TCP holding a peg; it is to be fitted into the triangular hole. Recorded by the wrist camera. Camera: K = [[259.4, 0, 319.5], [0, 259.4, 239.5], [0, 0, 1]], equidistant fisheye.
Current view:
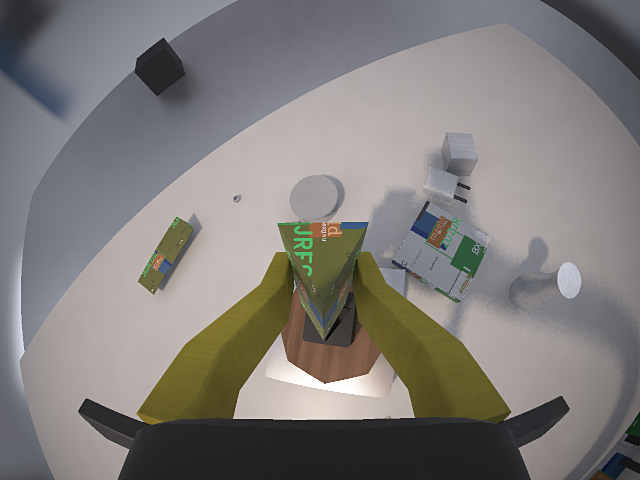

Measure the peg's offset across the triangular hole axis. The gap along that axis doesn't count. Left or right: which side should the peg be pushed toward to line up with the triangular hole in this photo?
right
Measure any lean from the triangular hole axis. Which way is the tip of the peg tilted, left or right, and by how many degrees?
Left, 11 degrees
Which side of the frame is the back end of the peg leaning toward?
Right
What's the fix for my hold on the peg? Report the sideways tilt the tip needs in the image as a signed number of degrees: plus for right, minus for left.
11°
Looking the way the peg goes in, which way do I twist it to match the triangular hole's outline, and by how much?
Clockwise, 9°
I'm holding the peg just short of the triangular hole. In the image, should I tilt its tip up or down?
Up
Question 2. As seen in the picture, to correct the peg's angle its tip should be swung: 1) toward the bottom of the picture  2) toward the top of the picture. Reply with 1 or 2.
2
